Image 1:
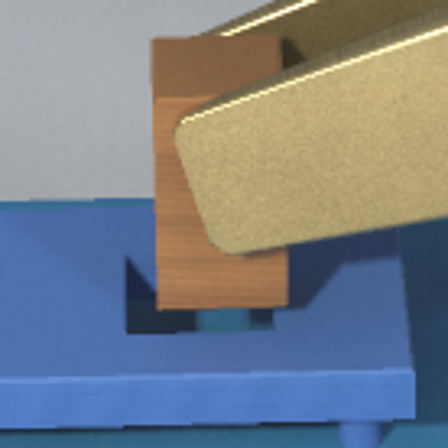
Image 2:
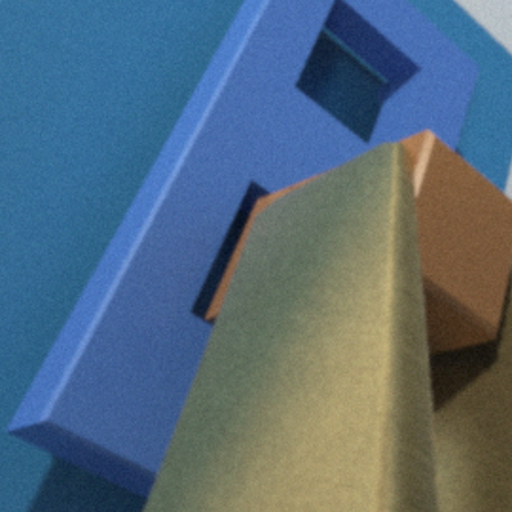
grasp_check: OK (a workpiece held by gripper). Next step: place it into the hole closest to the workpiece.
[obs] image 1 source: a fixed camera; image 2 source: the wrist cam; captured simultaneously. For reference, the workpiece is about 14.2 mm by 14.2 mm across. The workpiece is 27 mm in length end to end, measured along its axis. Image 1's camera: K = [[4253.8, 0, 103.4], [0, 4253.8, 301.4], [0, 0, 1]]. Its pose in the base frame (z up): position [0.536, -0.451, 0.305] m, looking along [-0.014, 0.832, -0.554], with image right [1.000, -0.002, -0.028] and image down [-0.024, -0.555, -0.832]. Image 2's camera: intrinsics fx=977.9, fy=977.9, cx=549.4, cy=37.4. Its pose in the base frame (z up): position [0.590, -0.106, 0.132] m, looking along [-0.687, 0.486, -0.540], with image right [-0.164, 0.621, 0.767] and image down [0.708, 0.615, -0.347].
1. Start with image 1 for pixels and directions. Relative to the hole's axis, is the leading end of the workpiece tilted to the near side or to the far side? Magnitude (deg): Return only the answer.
Near side, 1°

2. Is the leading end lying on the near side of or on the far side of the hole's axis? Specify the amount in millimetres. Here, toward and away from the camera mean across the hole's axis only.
Near side, 0.9 mm

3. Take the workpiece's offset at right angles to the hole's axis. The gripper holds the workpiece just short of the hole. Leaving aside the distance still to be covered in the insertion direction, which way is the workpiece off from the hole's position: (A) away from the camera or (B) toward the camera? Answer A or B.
B

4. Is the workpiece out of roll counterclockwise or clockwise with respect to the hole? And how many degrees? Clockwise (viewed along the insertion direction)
0°

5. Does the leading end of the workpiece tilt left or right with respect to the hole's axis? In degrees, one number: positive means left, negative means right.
0
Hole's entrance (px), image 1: [199, 291]
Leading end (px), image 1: [220, 277]
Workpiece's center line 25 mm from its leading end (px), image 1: [217, 82]
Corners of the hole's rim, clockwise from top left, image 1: [124, 253], [270, 249], [275, 331], [125, 334]
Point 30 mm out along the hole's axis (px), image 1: [194, 59]
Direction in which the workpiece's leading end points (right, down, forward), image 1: [0.03, 0.84, 0.55]
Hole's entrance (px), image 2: [281, 280]
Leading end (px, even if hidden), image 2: [280, 291]
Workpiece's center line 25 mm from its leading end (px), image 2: [449, 236]
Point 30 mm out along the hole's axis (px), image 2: [479, 212]
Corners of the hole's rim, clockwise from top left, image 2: [251, 179], [357, 254], [311, 385], [189, 312]
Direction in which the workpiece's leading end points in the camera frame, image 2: [-0.77, 0.34, 0.53]
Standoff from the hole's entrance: 2.5 mm
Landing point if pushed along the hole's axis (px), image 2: [266, 296]
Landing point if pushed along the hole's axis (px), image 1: [221, 295]
